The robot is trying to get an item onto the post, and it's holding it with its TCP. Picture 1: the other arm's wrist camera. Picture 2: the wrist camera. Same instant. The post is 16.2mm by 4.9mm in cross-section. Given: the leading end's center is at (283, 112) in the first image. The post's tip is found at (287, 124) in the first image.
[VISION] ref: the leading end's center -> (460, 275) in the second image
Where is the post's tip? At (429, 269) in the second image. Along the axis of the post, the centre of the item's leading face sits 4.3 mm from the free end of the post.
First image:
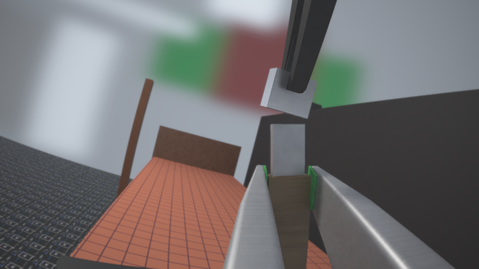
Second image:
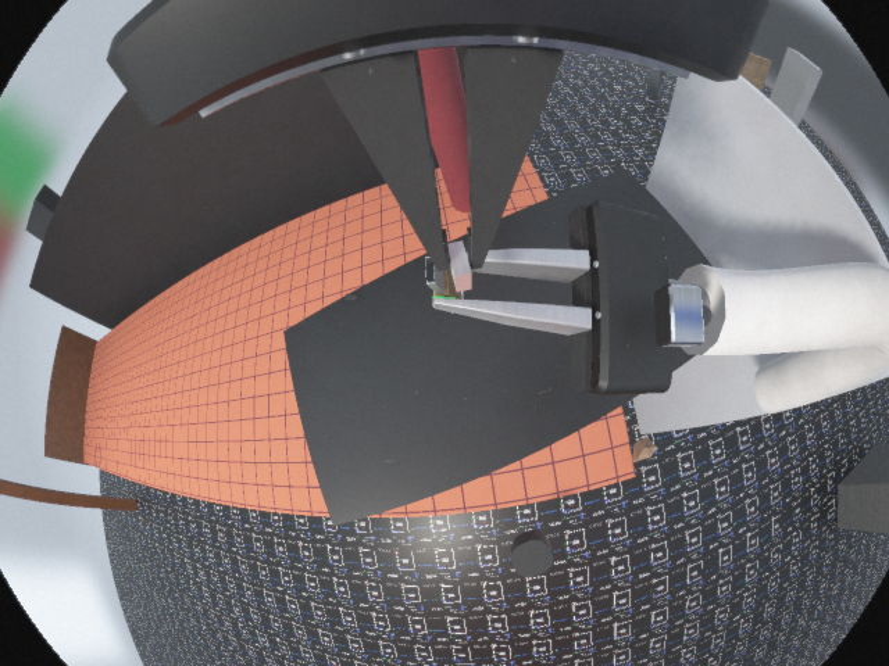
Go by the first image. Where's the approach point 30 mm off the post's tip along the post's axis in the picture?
(286, 64)
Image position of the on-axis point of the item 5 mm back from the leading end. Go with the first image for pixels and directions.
(286, 101)
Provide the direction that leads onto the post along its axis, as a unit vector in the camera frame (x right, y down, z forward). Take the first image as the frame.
[0.01, 1.00, -0.01]
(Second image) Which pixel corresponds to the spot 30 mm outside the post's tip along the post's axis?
(413, 252)
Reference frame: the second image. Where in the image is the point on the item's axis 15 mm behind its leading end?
(459, 259)
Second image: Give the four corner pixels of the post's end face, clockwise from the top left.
(424, 256), (433, 255), (435, 283), (426, 284)
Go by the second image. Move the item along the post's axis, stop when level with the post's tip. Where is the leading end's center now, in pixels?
(461, 277)
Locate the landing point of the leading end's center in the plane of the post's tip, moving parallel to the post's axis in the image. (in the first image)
(283, 122)
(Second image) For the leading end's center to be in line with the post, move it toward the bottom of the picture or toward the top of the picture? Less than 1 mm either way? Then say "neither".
up
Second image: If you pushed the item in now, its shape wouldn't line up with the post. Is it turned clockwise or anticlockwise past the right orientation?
It's turned anticlockwise past it.
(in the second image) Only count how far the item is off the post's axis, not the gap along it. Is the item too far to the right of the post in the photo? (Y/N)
Y
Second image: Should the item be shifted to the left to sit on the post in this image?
Yes
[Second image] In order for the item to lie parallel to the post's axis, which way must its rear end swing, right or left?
left
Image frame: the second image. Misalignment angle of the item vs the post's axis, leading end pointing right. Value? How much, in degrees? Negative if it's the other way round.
-7
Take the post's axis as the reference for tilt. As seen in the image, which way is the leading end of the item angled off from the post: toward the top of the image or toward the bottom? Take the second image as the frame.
bottom
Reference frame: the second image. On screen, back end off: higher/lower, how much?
Higher, 15°
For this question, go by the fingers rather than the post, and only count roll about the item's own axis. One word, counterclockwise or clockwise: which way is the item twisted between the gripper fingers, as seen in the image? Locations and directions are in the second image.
counterclockwise
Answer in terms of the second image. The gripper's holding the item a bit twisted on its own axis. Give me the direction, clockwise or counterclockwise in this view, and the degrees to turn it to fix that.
Clockwise, 9°
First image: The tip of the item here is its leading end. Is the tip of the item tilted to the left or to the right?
The tip is tilted to the left.
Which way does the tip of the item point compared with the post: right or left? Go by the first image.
Left
